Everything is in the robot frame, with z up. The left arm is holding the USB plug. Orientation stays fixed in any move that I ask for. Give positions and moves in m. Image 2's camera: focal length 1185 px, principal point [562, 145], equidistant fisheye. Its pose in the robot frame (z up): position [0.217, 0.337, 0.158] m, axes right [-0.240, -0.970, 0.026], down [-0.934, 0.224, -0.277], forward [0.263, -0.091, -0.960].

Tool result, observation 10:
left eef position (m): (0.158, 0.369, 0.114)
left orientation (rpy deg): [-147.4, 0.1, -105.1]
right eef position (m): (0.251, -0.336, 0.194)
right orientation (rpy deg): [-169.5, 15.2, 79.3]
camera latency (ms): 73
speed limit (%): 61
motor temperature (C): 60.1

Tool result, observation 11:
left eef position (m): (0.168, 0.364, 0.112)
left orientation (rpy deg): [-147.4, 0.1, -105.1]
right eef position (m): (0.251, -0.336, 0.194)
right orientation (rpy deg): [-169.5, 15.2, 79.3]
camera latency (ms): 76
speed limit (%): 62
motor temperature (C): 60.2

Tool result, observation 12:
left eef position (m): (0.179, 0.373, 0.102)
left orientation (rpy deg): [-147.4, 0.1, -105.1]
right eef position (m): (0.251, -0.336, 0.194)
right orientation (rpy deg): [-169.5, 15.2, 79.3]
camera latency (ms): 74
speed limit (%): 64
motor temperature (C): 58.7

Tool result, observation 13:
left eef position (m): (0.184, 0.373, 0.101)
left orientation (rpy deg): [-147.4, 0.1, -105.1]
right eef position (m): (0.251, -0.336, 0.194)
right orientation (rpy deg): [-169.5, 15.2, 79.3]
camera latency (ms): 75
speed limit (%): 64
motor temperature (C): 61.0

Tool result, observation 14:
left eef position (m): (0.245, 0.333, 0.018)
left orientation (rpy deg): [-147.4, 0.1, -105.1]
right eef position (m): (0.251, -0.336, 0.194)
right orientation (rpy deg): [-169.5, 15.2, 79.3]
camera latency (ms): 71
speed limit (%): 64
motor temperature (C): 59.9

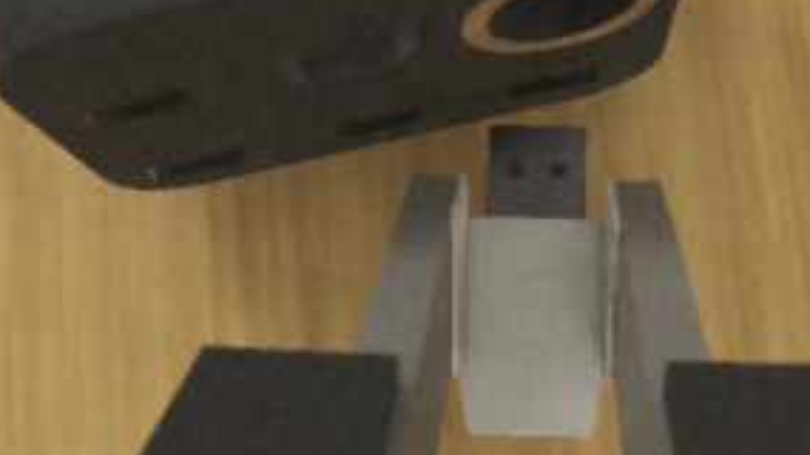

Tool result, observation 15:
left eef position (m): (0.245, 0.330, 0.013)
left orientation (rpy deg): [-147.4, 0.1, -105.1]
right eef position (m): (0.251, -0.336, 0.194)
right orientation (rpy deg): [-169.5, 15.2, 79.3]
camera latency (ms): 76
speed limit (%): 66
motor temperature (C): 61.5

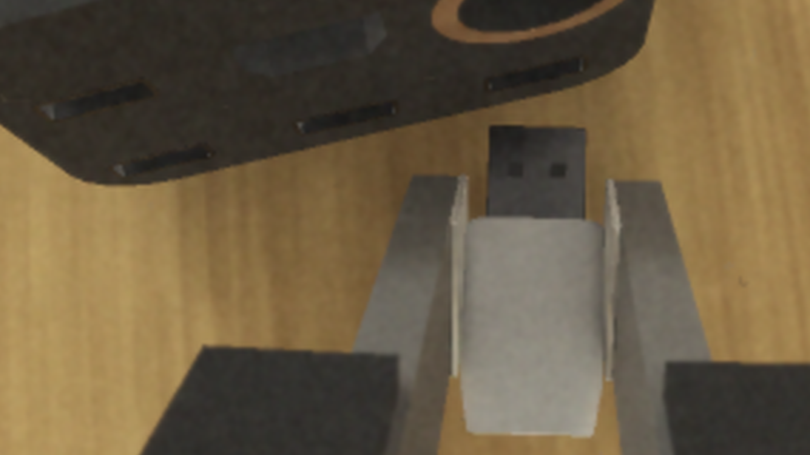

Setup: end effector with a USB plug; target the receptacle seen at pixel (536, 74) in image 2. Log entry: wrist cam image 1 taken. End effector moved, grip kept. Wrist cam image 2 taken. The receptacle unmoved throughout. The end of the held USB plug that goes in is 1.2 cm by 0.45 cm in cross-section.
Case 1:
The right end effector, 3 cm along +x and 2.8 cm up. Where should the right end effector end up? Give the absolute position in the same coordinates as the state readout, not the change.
(0.281, -0.336, 0.222)
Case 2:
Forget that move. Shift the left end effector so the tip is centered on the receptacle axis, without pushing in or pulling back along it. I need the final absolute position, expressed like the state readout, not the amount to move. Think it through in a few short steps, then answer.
Now at (0.245, 0.330, 0.013)
Move by (0.000, -0.002, -0.003)
x: 0.245 + 0.000 = 0.245
y: 0.330 - 0.002 = 0.328
z: 0.013 - 0.003 = 0.010
=> (0.245, 0.328, 0.010)
